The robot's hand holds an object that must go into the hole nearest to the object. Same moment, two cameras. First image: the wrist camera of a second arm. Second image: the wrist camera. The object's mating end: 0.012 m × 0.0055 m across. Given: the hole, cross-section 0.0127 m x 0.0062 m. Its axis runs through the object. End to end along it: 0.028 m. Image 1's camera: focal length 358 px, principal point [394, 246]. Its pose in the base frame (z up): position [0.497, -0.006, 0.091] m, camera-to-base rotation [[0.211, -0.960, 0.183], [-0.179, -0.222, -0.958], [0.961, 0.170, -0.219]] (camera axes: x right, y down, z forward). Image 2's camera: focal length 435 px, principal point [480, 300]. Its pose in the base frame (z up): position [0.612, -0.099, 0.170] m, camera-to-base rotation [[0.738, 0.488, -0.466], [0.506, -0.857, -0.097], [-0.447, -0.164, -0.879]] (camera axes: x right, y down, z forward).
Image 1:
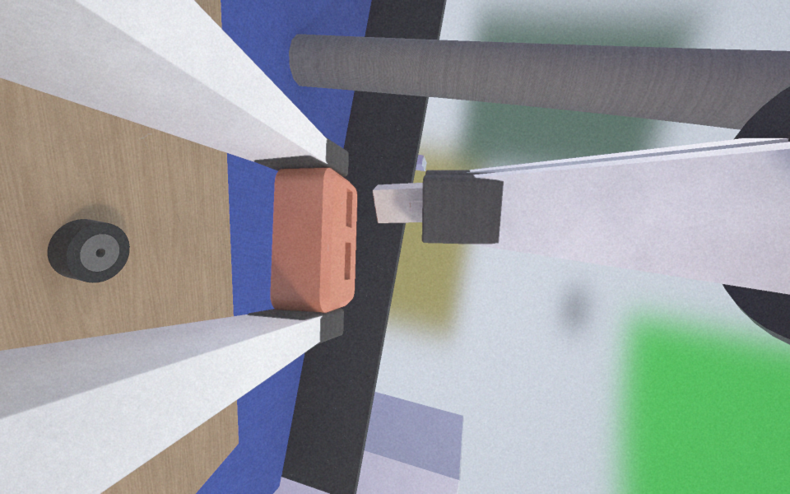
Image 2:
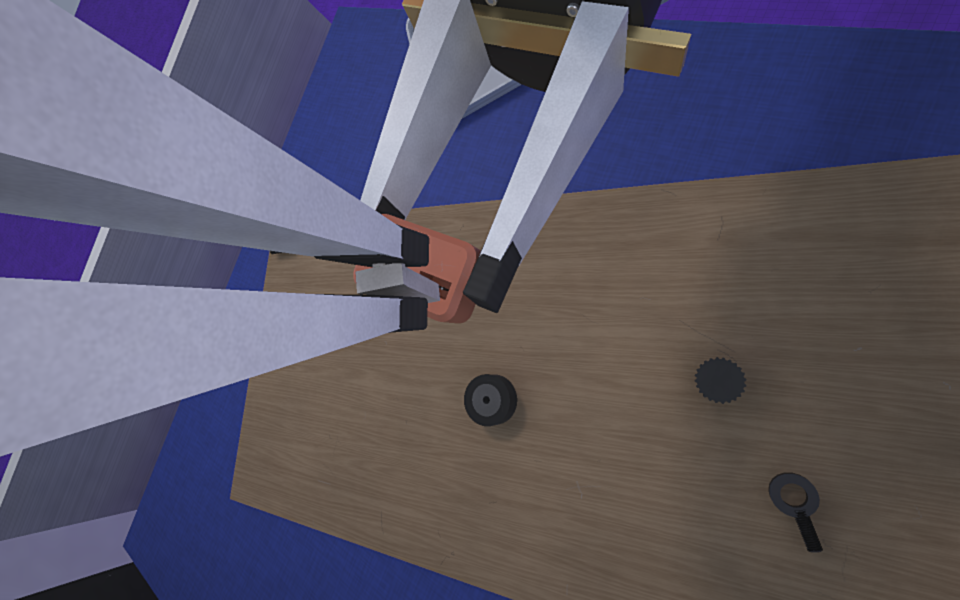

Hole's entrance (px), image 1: [349, 208]
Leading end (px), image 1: [377, 204]
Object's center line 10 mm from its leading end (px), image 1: [405, 203]
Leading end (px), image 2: [422, 295]
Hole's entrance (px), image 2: [432, 285]
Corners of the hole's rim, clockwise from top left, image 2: [420, 270], [451, 282], [445, 300], [414, 287]
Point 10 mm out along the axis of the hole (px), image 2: [419, 281]
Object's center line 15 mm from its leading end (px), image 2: [401, 287]
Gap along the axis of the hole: 9 mm
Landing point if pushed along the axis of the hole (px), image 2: [433, 298]
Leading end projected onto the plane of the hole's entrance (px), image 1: [353, 204]
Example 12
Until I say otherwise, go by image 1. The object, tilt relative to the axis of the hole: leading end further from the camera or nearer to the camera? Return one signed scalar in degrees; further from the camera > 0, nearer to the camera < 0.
+5
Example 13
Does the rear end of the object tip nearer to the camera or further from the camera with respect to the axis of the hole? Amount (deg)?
5 degrees nearer
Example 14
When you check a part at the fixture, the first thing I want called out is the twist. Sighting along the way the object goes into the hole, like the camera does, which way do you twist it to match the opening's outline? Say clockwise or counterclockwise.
clockwise
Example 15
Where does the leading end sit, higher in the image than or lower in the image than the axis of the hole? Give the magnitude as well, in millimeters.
1 mm higher
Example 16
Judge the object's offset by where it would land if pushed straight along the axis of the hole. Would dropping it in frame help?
Yes
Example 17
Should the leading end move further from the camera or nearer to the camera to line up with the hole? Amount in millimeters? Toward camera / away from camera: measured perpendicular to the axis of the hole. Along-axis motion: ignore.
4 mm nearer
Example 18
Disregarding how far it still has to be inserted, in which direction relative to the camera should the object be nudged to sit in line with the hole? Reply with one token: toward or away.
toward
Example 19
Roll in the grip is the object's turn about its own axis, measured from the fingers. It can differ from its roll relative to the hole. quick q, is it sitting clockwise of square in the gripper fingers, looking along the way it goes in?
no
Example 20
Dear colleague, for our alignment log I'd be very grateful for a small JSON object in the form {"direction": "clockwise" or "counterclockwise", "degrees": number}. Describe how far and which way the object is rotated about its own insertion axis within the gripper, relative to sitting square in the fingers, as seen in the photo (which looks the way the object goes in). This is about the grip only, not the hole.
{"direction": "counterclockwise", "degrees": 11}
